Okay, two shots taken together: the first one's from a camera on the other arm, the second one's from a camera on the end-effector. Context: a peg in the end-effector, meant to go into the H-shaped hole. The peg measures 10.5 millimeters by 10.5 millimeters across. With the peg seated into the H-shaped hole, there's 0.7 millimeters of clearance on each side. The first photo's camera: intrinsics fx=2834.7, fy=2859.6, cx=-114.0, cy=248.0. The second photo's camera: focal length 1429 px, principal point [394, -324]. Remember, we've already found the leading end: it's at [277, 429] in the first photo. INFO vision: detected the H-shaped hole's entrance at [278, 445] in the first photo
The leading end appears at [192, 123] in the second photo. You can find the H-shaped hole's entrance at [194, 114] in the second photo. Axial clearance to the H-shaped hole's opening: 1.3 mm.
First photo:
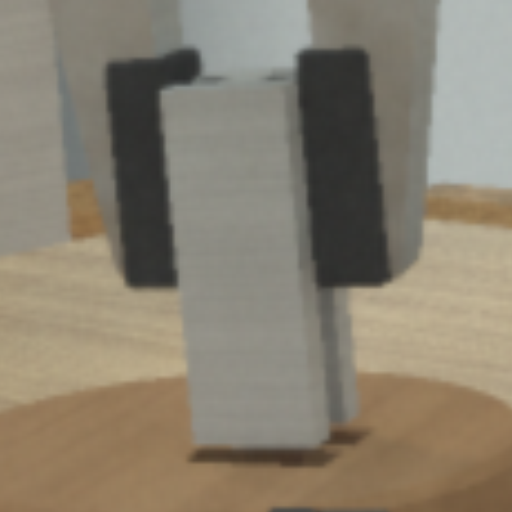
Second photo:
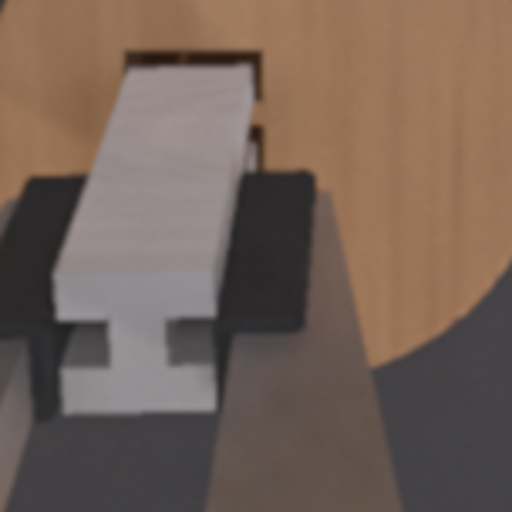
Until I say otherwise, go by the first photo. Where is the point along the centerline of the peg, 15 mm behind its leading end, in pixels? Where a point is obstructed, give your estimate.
[260, 250]
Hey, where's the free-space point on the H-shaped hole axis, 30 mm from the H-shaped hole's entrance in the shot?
[253, 82]
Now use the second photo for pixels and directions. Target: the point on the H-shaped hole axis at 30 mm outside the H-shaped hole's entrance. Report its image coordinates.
[132, 344]
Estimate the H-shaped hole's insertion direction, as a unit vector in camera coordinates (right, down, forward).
[0.00, -0.22, 0.98]
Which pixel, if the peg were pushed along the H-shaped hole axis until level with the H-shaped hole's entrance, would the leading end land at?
[194, 115]
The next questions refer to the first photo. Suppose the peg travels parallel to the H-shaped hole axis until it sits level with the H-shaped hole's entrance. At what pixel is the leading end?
[278, 445]
